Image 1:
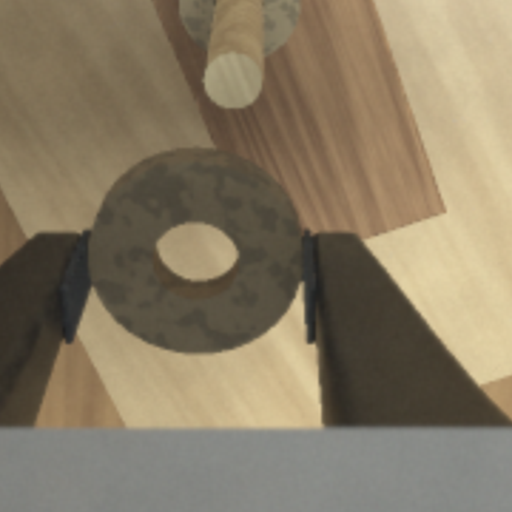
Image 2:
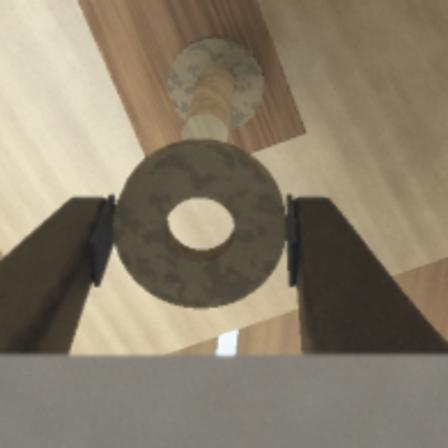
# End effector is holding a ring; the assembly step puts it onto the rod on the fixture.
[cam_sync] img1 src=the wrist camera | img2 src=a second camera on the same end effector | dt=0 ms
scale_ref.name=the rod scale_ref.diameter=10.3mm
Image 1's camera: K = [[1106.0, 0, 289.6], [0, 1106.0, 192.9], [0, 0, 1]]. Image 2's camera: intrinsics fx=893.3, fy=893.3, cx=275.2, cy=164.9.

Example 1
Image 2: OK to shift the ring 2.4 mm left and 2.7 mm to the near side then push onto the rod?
Not yet. That move goes the wrong way. Shift the ring 2.4 mm left and 2.7 mm to the far side. Then guide it straight on.
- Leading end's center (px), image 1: [198, 243]
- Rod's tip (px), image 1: [233, 81]
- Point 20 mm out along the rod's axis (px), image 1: [229, 121]
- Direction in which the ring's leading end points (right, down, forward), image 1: [-0.01, -0.40, 0.92]
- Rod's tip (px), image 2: [204, 135]
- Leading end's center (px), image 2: [201, 218]
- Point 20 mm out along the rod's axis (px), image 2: [199, 161]
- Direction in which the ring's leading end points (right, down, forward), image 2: [-0.03, -0.31, 0.95]
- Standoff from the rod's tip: 58.6 mm
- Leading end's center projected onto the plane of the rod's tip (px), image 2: [217, 126]
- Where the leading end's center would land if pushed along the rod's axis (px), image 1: [216, 92]
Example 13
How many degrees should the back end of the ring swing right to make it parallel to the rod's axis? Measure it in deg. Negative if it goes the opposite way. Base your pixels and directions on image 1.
1
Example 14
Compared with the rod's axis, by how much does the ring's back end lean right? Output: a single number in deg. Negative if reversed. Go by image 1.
-1
